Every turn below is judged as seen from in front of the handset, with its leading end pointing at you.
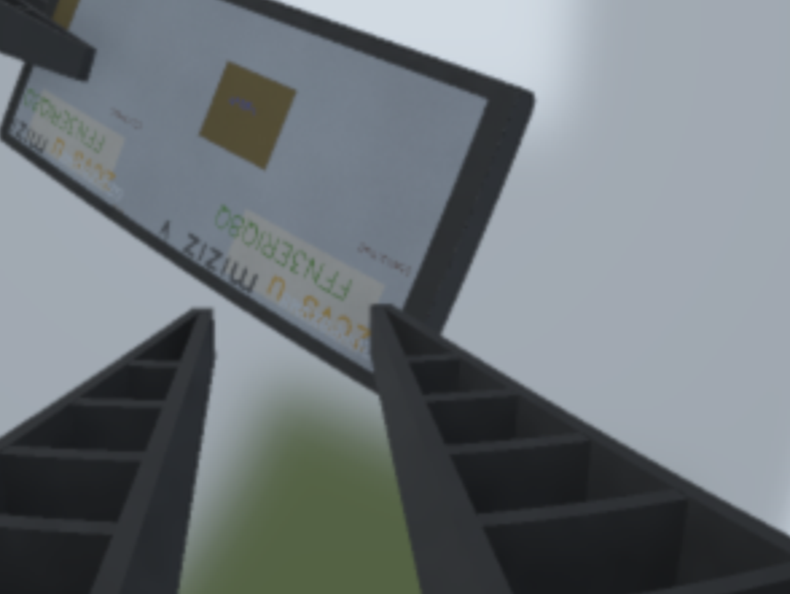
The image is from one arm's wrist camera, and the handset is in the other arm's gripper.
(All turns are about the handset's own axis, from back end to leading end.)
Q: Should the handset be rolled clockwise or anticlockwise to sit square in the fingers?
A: anticlockwise
